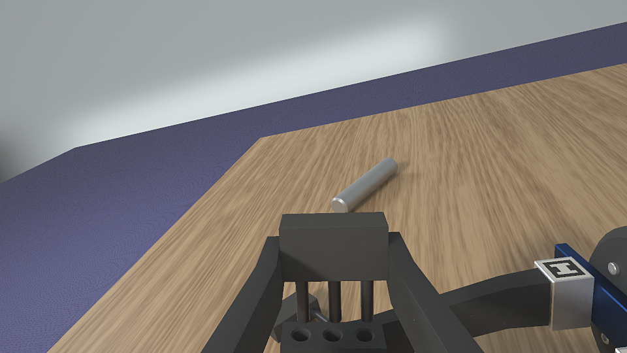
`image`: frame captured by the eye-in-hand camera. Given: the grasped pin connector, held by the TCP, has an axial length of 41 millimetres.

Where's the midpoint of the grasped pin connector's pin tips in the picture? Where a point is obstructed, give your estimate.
x=335, y=319
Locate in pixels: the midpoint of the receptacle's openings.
x=332, y=334
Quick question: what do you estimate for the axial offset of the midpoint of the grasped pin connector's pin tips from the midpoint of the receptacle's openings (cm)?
0.54
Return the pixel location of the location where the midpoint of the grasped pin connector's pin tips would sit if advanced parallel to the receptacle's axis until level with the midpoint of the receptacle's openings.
x=334, y=331
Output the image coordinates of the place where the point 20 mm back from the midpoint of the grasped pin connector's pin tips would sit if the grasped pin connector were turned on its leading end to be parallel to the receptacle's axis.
x=336, y=273
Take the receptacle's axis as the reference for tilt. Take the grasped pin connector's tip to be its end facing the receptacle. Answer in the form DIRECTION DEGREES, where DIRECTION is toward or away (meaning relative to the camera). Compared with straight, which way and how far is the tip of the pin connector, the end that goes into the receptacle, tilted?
toward 3
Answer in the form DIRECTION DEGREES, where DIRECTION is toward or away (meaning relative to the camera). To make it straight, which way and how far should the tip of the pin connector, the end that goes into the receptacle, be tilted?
away 3
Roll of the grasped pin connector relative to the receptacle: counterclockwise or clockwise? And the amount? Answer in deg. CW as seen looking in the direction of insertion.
1° clockwise
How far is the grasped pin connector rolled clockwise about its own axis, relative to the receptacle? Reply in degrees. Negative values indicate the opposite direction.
+1
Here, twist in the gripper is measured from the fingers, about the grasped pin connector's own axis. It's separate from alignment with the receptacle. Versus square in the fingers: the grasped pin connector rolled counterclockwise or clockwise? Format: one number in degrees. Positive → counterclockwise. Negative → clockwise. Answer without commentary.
0
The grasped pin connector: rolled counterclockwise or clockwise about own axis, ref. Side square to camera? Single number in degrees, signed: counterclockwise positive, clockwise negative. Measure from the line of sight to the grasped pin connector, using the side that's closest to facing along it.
0
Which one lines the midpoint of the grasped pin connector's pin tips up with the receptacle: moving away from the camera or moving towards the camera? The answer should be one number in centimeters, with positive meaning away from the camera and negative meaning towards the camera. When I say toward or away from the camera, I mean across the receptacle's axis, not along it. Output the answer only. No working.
-0.19
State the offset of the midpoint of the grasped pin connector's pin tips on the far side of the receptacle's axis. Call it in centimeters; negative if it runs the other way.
+0.19
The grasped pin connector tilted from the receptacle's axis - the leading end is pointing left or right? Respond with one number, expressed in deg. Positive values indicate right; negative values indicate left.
+2
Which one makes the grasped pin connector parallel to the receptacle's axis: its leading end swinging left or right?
left
